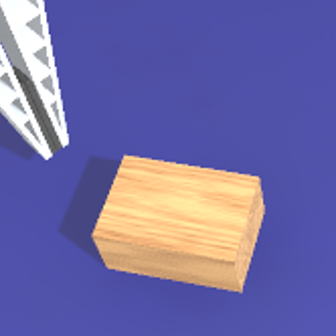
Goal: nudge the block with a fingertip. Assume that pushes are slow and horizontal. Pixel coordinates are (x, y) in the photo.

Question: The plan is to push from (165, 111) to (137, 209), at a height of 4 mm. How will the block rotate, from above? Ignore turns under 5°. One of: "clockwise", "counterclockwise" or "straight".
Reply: counterclockwise
